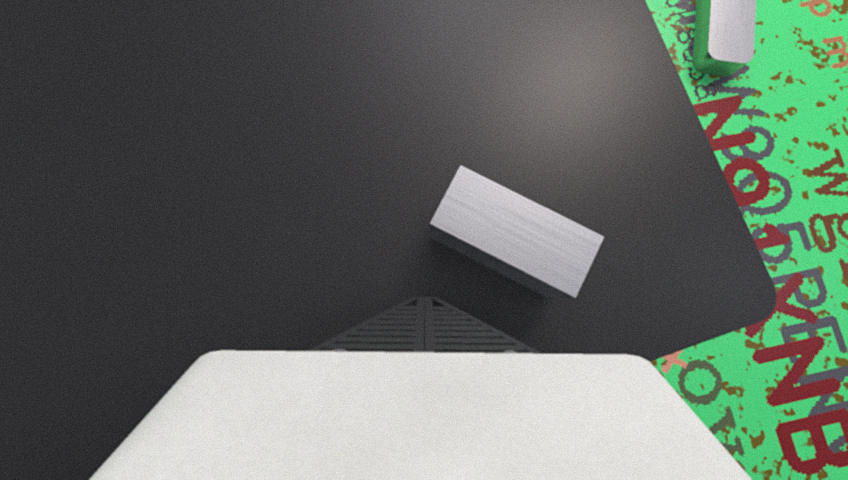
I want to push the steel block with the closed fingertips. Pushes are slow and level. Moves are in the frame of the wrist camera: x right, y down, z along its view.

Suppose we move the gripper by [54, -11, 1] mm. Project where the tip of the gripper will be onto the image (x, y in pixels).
[586, 271]

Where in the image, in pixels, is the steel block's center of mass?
[508, 236]

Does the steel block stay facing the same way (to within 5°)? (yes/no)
no

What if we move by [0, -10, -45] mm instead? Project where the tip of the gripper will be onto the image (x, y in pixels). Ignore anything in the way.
[425, 290]
